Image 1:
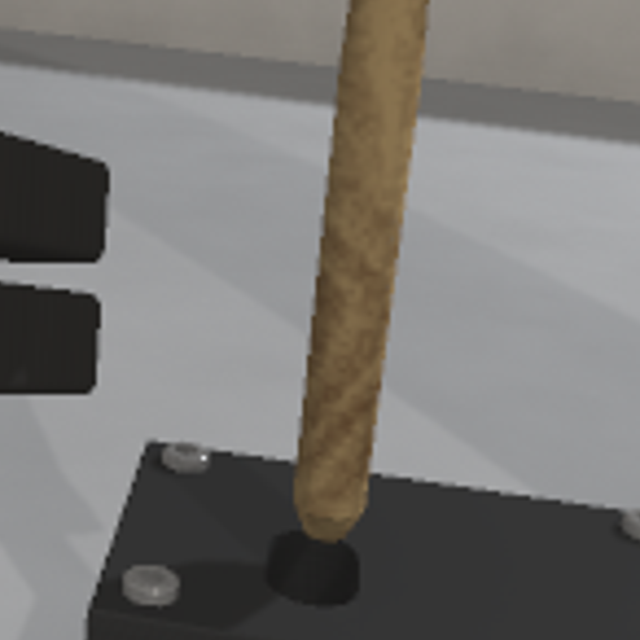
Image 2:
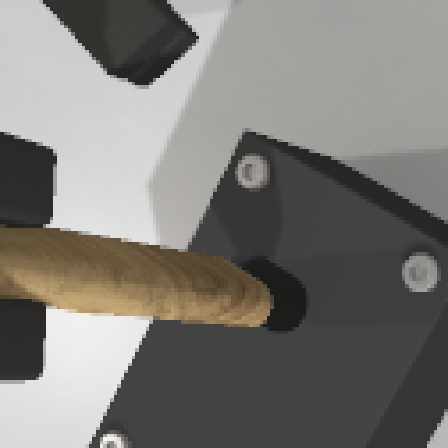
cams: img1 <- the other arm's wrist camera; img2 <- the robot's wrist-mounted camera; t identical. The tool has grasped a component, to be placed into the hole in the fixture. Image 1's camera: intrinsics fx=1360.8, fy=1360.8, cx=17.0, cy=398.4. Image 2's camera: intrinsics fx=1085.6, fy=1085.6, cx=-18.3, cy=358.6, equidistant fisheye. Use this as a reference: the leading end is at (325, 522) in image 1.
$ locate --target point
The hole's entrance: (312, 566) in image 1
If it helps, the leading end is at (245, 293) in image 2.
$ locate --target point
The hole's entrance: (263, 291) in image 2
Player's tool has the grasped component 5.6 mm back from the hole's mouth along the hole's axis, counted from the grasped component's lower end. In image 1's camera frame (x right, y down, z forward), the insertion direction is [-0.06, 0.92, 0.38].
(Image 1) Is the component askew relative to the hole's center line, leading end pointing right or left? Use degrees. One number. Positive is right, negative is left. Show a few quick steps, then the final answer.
Leading end at (325, 522)
30 mm back along its center line: (358, 246)
If it were straight, that would be at (371, 246)
The difference has a component of 12.6 px left
At about 10.6 px/mm, that's 12.6 / 10.6 = 1.2 mm
Its tail end leans asin(1.2 / 30) = 2° that way, so its leading end points right
=> +2
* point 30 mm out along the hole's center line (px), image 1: (356, 300)
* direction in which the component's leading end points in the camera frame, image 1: [-0.02, 0.92, 0.38]
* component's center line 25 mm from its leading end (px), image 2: (164, 282)
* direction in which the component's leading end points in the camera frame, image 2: [0.65, 0.01, 0.76]
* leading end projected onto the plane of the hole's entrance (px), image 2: (261, 294)
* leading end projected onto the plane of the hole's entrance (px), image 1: (317, 568)
